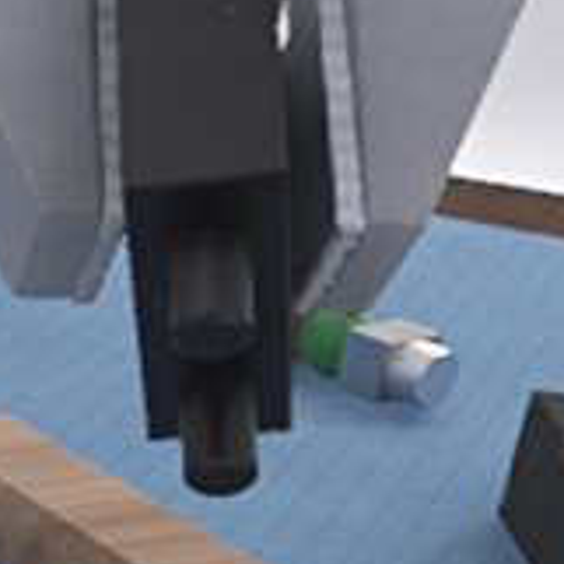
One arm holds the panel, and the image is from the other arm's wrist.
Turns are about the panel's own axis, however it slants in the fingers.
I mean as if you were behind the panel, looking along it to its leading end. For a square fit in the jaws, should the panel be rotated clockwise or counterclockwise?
counterclockwise

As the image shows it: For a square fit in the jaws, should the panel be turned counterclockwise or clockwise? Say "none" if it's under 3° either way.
clockwise

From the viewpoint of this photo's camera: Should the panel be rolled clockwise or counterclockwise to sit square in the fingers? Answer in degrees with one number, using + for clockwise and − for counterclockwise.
17

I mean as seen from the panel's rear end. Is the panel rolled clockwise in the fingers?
yes
